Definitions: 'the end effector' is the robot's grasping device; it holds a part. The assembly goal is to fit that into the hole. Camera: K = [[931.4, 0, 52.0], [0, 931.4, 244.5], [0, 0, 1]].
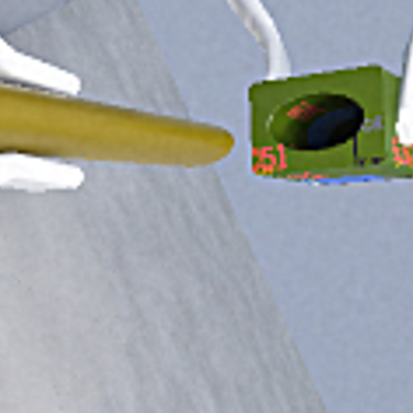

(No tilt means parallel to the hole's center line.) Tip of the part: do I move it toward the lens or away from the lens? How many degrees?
Toward the lens, 6°
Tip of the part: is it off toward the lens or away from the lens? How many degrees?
Away from the lens, 6°
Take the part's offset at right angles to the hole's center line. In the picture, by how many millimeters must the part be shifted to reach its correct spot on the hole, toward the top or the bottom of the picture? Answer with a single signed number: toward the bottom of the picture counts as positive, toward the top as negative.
-9.2 mm
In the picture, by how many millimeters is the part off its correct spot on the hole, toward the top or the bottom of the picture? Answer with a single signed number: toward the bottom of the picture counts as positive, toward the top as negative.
+9.2 mm
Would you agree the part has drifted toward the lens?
No
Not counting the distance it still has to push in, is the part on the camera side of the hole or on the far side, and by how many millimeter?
On the far side, 18.2 mm.
